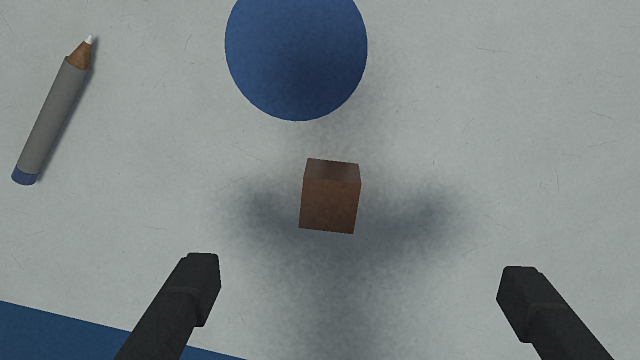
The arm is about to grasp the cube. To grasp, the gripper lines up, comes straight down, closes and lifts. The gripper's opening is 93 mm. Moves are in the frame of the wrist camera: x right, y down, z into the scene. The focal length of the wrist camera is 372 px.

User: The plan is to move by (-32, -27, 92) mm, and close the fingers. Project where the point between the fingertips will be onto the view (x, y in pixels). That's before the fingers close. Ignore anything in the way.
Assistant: (286, 189)

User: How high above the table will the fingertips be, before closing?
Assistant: 21 mm

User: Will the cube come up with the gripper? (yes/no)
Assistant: yes
